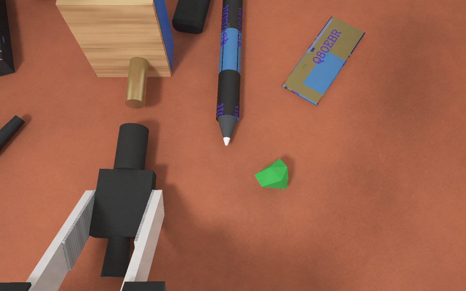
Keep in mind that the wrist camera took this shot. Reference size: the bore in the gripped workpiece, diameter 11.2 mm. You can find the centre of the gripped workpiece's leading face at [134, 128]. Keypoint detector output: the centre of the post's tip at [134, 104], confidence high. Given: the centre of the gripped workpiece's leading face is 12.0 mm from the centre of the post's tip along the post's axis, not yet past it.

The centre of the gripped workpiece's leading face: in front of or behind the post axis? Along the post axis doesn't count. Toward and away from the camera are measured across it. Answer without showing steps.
Behind

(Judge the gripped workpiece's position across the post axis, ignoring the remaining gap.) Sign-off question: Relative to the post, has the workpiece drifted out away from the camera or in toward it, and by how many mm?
Out away from the camera, 5.0 mm

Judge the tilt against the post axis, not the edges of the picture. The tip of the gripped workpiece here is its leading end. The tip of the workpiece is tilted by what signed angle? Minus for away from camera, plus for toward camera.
+2°

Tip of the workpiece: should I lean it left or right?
Left.
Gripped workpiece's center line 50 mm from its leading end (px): [121, 223]
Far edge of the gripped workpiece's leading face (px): [133, 134]
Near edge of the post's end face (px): [135, 99]
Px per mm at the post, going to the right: 2.0
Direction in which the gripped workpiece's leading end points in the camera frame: [0.03, -0.93, 0.36]
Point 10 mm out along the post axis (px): [133, 121]
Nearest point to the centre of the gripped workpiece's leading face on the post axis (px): [132, 124]
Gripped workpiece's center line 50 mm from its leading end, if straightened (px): [124, 222]
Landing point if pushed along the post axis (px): [136, 108]
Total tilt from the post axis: 3 degrees
